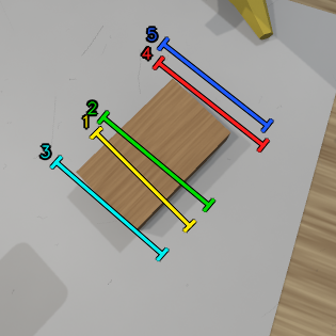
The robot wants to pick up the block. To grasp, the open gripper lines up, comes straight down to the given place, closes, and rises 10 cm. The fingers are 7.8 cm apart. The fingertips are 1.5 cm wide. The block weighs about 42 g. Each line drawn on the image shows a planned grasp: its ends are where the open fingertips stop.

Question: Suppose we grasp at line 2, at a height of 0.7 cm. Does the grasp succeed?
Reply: Yes.
